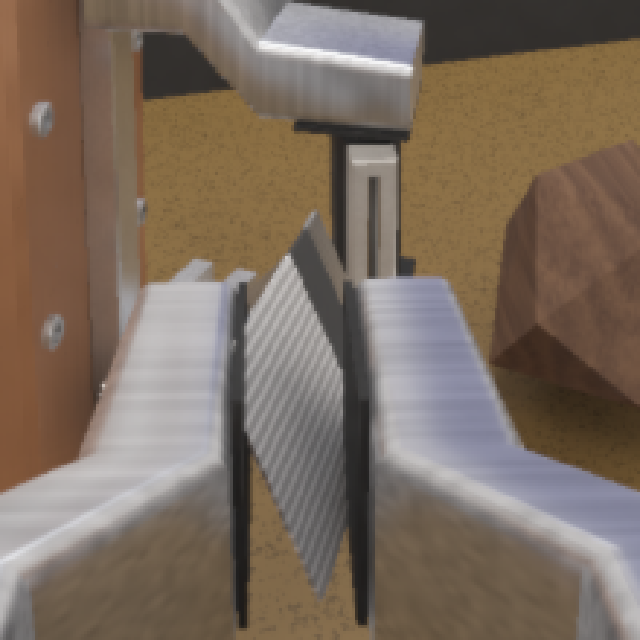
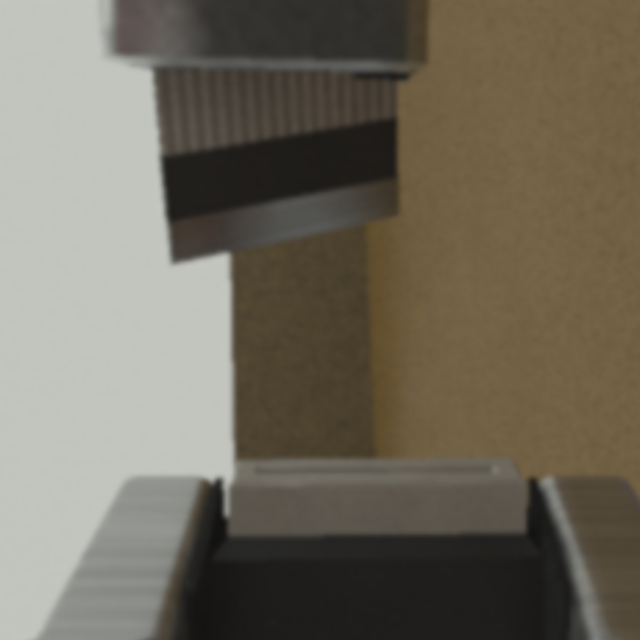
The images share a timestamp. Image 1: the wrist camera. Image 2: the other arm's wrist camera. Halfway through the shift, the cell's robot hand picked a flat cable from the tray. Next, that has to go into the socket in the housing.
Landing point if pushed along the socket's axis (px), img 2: (290, 488)
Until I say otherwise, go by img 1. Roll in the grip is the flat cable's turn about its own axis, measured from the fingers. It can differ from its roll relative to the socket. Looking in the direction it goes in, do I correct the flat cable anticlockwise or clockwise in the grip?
clockwise
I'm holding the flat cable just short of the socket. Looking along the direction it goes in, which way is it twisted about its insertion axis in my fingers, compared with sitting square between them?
Counterclockwise
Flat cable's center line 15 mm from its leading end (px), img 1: (317, 379)
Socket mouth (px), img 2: (376, 468)
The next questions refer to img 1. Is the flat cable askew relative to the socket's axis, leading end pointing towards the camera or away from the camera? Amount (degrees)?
Away, 4.2°
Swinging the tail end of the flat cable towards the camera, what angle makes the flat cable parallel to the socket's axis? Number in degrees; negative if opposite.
-4.2
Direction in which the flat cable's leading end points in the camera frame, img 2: [0.02, 0.94, 0.33]
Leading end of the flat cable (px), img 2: (289, 237)
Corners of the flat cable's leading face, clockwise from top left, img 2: (172, 261), (393, 213), (396, 216), (174, 264)
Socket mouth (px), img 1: (373, 253)
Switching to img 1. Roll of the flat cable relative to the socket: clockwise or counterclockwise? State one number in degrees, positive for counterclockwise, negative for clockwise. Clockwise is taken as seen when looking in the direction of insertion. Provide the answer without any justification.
24.4
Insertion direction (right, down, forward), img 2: [0.00, 1.00, 0.01]
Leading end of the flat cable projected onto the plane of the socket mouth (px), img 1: (340, 201)
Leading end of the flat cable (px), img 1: (353, 299)
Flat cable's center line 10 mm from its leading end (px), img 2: (284, 134)
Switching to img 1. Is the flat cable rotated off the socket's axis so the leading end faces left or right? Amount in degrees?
Right, 18.4°
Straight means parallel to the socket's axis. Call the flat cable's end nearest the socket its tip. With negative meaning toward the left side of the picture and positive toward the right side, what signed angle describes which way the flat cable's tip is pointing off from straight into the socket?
+18.4°
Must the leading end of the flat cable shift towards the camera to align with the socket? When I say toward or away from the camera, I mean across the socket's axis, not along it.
No
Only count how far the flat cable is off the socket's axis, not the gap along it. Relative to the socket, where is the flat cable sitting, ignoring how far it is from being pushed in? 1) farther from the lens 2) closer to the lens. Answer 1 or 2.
2
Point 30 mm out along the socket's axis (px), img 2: (375, 160)
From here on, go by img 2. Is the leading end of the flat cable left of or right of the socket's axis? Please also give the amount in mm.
Left, 8.1 mm
